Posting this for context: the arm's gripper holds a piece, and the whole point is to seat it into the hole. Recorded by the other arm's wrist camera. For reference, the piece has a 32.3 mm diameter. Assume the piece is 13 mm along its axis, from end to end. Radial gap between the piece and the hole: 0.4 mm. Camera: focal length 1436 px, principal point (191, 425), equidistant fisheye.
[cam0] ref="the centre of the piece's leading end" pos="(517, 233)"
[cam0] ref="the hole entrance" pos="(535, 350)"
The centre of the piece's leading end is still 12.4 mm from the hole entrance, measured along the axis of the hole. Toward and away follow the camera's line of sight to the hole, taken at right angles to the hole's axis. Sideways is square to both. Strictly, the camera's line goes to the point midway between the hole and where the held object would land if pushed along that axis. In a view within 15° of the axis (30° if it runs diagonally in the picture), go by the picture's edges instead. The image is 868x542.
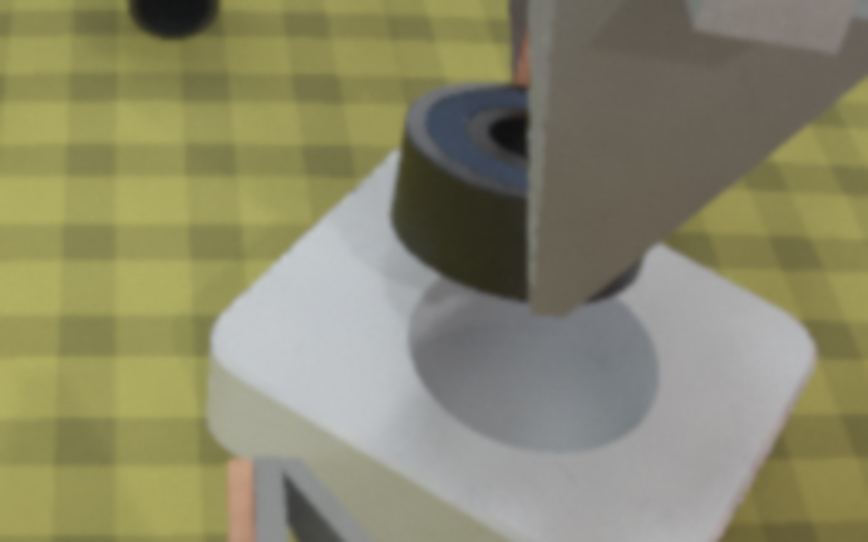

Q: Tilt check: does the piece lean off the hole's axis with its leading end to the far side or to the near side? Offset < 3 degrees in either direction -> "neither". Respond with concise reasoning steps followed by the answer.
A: If it were straight, the piece would be seen about 49° from end-on
It's seen about 61° from end-on
Its rear end leans 61 - 49 = 12° to the far side, so its leading end points to the near side
Final answer: near side
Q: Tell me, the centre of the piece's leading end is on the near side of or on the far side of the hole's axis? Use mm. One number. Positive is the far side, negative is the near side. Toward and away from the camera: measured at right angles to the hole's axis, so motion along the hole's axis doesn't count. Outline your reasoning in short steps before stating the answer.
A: Leading end at (517, 233), hole at (535, 350)
Gap along the axis ≈ 12.4 mm
Pushed straight in, it lands at (498, 301)
Its miss has a component of 35.6 px to the far side
Scale that way ≈ 5.49 px/mm
Offset = 35.6 / 5.49 = 6.5 mm
Final answer: 6.5
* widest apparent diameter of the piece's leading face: 258 px
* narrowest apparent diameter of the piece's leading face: 124 px
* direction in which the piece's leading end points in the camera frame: [-0.07, 0.78, 0.62]
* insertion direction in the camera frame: [-0.03, 0.63, 0.78]
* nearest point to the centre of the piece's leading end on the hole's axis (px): (556, 281)
